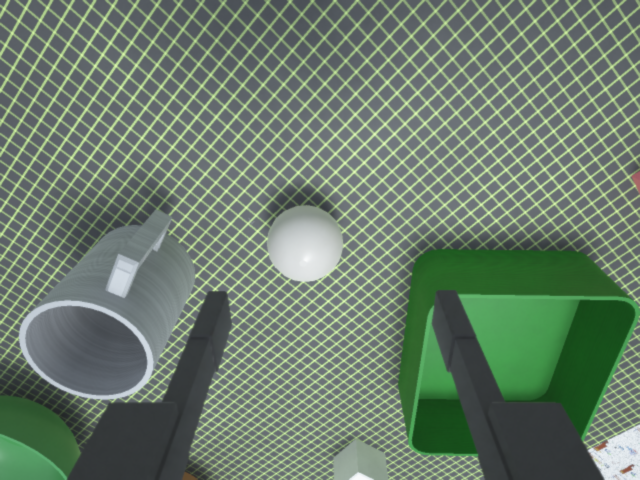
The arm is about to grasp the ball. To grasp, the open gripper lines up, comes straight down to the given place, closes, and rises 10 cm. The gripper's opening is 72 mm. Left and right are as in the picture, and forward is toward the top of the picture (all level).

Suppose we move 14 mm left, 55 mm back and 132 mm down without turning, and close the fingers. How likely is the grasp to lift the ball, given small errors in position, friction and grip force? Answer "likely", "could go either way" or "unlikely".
likely

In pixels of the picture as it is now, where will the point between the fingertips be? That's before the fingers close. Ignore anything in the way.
(308, 252)

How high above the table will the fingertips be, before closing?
31 mm
